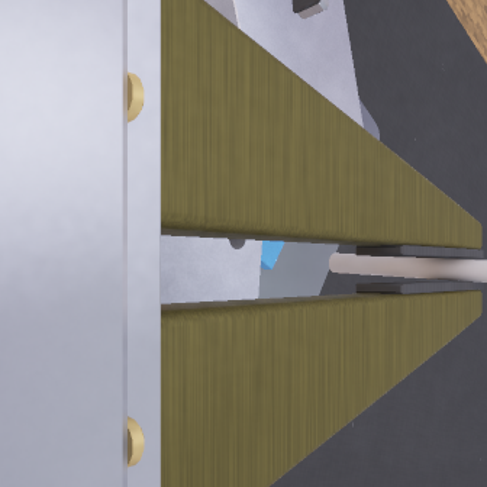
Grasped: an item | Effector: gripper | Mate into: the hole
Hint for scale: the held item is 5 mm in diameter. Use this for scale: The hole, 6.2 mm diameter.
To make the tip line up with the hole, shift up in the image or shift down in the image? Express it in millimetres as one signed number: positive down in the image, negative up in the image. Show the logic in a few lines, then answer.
Tip at (334, 262), hole at (237, 238)
Gap along the axis ≈ 34.3 mm
Pushed straight in, it lands at (236, 261)
Its miss has a component of 22.7 px down in the image
Scale that way ≈ 3.58 px/mm
Offset = 22.7 / 3.58 = 6.3 mm
Answer: -6.3

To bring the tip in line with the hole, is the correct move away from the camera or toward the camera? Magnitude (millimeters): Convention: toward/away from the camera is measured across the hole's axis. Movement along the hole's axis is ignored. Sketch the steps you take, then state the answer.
Tip at (334, 262), hole at (237, 238)
Gap along the axis ≈ 34.3 mm
Pushed straight in, it lands at (236, 261)
Its miss has a component of 1.0 px toward the camera
Scale that way ≈ 2.7 px/mm
Offset = 1.0 / 2.7 = 0.4 mm
Answer: away, 0.4 mm

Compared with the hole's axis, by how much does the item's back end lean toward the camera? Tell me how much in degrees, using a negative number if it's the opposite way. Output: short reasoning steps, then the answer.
Tip at (334, 262)
30 mm back along its center line: (437, 268)
If it were straight, that would be at (437, 264)
The difference has a component of 0.3 px toward the camera
At about 2.06 px/mm, that's 0.3 / 2.06 = 0.1 mm
Its back end leans asin(0.1 / 30) = 0° that way
Answer: 0

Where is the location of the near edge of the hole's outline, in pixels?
(228, 238)

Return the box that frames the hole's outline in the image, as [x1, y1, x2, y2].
[228, 227, 245, 249]

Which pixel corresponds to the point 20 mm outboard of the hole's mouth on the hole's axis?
(292, 238)
